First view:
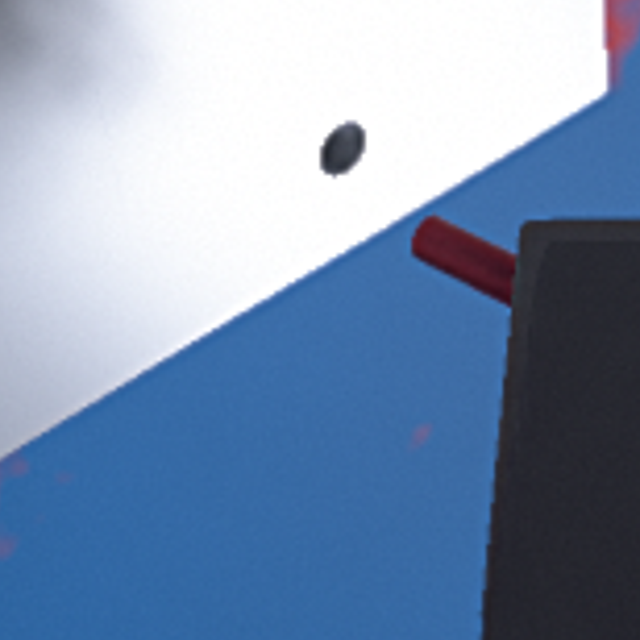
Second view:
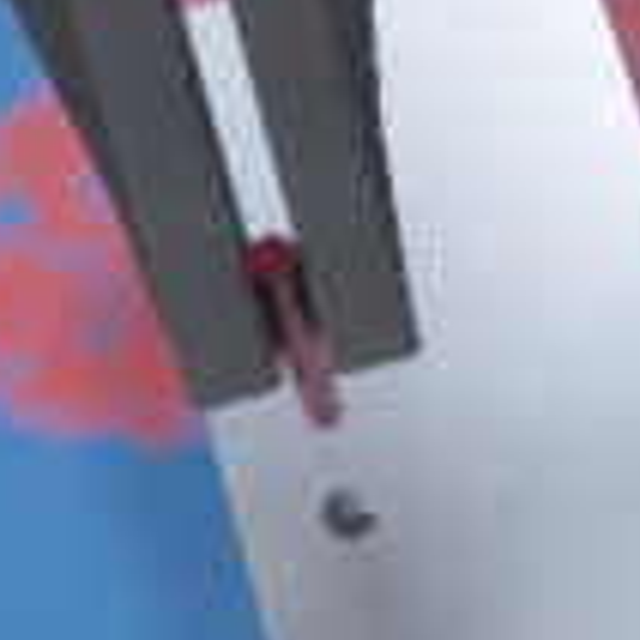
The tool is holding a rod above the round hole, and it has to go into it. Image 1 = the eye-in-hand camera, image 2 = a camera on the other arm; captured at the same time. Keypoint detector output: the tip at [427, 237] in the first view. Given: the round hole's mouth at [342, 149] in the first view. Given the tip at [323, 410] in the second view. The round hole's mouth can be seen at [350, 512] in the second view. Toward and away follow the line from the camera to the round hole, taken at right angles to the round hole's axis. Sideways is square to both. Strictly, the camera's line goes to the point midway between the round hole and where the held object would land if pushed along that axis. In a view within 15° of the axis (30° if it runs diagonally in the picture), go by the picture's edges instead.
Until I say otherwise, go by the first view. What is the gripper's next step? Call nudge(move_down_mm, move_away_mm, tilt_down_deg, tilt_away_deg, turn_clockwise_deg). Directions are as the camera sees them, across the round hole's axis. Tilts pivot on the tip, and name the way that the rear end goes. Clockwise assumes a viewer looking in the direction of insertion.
nudge(-2.3, 2.3, 7, -4, 0)
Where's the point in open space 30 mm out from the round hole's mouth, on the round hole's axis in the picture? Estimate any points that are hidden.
[547, 290]
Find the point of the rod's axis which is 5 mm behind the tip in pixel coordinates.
[468, 258]
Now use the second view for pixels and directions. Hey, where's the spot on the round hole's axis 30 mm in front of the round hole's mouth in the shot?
[305, 378]
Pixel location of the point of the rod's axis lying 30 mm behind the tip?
[285, 297]
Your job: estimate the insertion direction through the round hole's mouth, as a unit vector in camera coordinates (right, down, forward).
[0.02, 0.33, 0.94]
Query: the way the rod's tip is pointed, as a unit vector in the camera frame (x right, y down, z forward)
[-0.03, 0.21, 0.98]
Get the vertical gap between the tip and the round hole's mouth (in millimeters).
17.3 mm
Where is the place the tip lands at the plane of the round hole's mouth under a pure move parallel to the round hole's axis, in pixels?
[349, 485]
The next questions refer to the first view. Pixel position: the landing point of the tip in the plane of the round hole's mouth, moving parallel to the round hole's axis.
[316, 158]
